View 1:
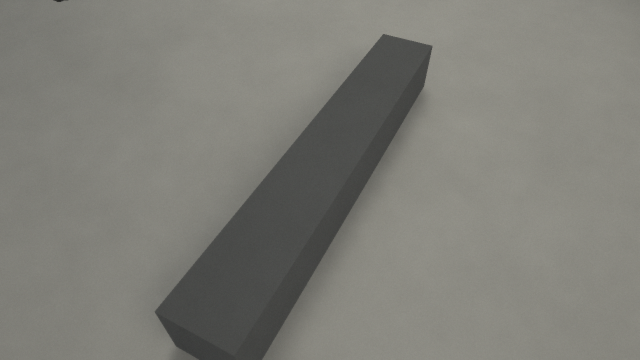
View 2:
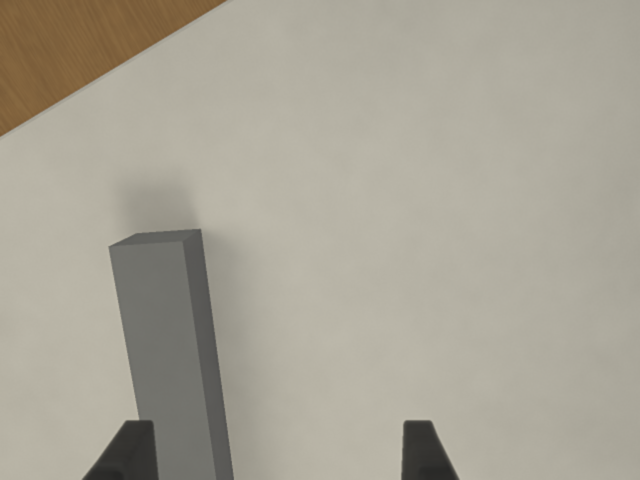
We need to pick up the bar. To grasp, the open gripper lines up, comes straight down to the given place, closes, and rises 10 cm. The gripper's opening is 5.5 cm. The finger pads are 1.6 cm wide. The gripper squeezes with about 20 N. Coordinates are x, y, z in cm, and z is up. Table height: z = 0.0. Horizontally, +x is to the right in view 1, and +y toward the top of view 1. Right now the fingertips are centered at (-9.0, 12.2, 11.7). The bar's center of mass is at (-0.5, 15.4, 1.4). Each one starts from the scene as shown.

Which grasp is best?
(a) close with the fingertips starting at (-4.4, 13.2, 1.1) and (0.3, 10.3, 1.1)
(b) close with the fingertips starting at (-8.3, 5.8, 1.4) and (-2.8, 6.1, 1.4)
(a)

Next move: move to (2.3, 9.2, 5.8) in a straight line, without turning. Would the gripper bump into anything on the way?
No

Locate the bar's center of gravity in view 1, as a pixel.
(333, 161)

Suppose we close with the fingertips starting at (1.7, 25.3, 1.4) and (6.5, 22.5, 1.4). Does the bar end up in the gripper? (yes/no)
yes

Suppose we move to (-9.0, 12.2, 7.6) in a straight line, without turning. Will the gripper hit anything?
No.

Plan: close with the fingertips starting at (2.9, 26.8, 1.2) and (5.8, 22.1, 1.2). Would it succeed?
No.

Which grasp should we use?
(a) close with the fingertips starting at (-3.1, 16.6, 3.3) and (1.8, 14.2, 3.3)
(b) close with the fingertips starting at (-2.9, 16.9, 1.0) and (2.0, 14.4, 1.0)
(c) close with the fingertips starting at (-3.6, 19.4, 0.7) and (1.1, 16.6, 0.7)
(b)

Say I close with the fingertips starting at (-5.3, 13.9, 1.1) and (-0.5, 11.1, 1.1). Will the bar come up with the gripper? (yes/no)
yes

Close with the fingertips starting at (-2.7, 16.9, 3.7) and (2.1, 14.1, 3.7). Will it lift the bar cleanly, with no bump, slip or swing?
No.

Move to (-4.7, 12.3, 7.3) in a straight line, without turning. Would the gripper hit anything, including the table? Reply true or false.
false

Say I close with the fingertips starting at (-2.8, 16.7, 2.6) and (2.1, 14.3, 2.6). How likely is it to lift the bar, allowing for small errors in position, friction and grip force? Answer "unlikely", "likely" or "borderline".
borderline
